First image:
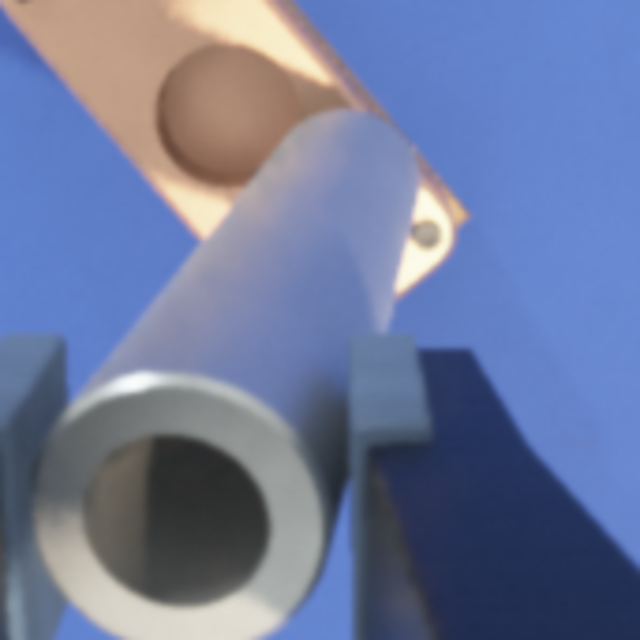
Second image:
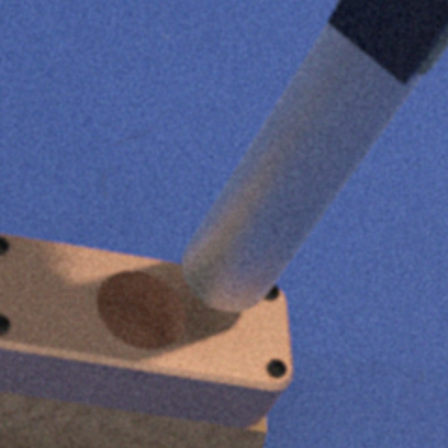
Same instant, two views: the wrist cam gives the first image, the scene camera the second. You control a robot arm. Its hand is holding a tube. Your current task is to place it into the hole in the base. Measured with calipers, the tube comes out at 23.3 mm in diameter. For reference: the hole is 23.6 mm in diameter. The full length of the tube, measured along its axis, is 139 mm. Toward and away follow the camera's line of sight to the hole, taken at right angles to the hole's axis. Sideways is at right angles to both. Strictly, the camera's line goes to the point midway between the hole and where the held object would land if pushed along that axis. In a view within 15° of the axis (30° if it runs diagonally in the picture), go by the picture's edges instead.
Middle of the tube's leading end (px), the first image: [345, 183]
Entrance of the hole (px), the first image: [228, 115]
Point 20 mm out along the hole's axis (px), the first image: [219, 132]
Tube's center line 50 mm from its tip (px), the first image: [308, 257]
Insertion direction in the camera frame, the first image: [-0.01, 0.00, 1.00]
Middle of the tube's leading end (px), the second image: [225, 271]
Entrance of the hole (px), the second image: [141, 309]
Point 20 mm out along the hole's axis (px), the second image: [169, 265]
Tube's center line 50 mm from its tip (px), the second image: [296, 165]
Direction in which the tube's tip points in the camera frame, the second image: [-0.26, 0.46, 0.85]
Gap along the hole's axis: 10.6 mm
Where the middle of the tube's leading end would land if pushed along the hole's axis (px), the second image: [210, 294]
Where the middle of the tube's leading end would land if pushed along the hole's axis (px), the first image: [345, 172]
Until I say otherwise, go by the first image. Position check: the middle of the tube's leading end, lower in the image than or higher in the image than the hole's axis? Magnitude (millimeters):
Lower, 9.2 mm
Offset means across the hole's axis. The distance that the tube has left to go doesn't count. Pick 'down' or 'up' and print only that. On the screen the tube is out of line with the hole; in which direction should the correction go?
up
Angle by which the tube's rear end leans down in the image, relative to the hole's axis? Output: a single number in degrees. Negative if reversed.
1
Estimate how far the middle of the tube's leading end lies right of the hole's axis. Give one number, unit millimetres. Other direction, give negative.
18.7
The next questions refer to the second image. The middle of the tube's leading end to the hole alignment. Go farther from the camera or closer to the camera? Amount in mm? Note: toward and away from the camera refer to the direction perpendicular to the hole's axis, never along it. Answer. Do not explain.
Closer, 16.6 mm
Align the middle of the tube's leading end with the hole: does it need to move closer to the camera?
Yes
